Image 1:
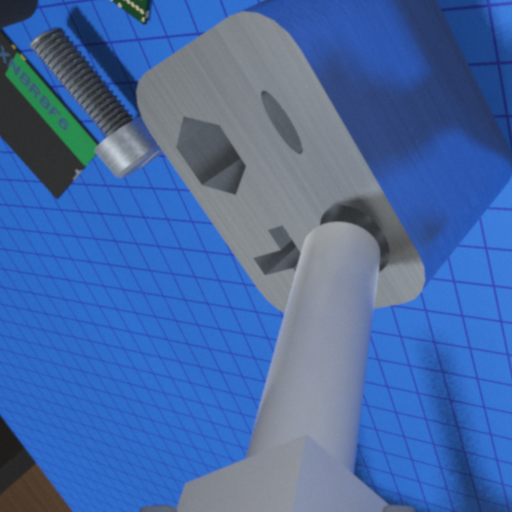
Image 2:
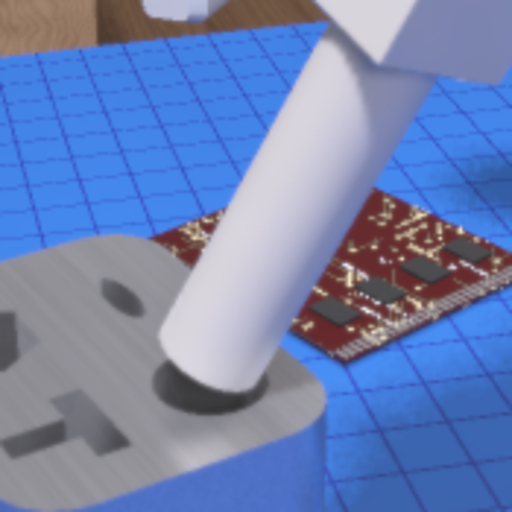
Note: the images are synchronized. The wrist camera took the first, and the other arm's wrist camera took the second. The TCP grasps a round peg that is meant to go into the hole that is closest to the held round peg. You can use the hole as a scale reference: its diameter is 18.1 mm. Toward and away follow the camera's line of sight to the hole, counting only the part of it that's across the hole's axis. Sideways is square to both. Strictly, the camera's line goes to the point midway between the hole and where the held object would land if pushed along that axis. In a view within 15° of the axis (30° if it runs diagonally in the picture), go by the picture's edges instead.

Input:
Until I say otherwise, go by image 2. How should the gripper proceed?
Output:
Tilt the round peg's tail end 26.2° left, pivoting on its tip. Then guide it straight in.
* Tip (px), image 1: (341, 253)
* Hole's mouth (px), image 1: (354, 240)
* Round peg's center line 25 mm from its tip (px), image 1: (325, 336)
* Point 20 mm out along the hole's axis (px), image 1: (300, 294)
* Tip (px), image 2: (209, 354)
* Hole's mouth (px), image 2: (209, 381)
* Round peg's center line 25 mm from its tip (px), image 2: (283, 225)
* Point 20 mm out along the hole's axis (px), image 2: (207, 269)
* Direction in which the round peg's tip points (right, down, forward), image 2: [-0.38, 0.79, 0.47]
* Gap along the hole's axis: 5.0 mm
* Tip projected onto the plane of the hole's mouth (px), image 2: (209, 381)
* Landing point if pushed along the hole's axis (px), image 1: (354, 240)
